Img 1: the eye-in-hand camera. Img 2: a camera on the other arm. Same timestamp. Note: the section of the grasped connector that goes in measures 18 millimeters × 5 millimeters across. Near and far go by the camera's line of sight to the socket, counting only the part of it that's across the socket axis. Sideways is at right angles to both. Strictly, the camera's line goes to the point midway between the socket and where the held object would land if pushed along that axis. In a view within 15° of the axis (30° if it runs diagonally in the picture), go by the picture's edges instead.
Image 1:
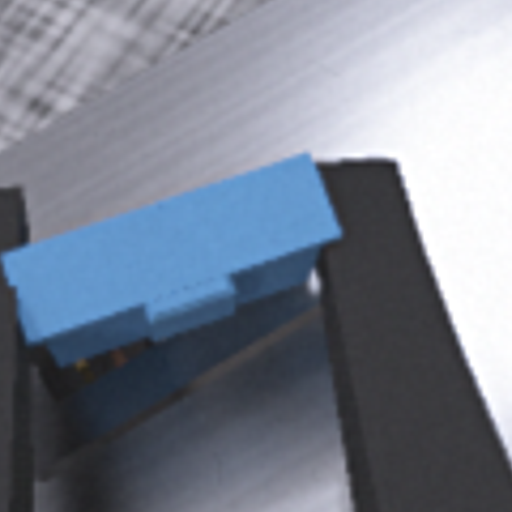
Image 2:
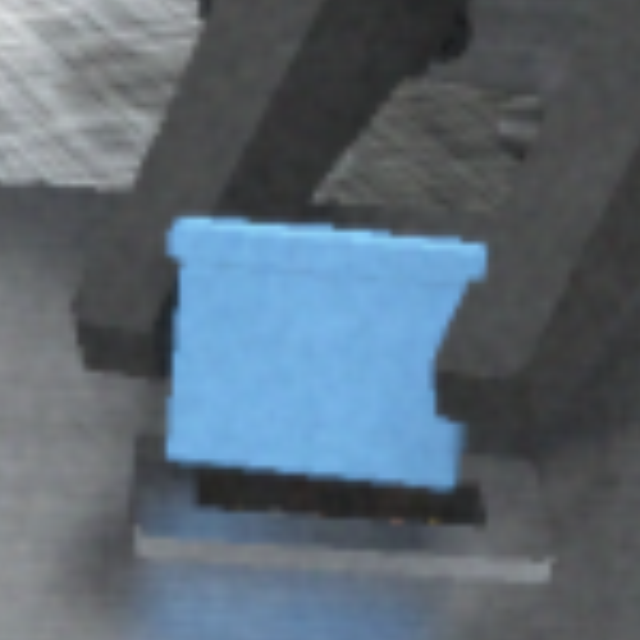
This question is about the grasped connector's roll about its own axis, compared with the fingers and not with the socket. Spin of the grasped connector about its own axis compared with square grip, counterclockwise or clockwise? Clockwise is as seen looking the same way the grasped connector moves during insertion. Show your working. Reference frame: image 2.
Across its bottom, its midline runs from [172, 455] to [456, 484]
Square in the fingers, that would run from [182, 450] to [449, 489]
So it's rolled about 14° counterclockwise
Answer: counterclockwise

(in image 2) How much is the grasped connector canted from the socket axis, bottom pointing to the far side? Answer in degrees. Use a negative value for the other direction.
-20

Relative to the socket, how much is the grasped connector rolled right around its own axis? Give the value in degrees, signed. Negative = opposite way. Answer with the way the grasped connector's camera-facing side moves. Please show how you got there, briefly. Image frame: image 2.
Across its bottom, its midline runs from [172, 455] to [456, 484]
Matched to the socket, that would run from [170, 460] to [456, 479]
So it's rolled about 12° left
Answer: -12

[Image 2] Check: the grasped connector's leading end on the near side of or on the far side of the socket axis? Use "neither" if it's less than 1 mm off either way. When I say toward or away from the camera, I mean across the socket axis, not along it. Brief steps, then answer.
Image 2: bottom at [313, 469], socket at [339, 496]
Image 1: bottom at [174, 289], socket at [153, 306]
Let g be the gap along the axis, d the offset away from image 2's camera, and s the offset to the right in image 2
s ≈ -1.8 mm
In image 2 it looks 1.5 mm out along the axis: 0.86 g + 0.5 d = 1.5
In image 1 it looks 0.5 mm out along the axis: 0.49 g - 0.87 d - 0.01 s = 0.5
Solving: g = 1.6 mm, d = 0.3 mm
Answer: neither

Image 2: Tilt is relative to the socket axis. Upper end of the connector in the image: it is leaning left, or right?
left

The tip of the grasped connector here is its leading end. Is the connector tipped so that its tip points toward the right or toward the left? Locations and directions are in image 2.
Its tip points toward the right.
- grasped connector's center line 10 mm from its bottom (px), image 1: [172, 260]
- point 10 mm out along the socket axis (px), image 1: [122, 235]
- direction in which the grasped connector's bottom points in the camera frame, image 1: [-0.01, 0.28, 0.96]
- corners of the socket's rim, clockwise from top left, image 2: [193, 466], [480, 484], [487, 527], [195, 508]
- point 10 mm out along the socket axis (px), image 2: [356, 357]
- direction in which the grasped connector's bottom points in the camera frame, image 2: [-0.07, 0.99, 0.15]
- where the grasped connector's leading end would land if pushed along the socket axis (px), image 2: [311, 490]
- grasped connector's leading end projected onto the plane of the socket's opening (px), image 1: [179, 299]
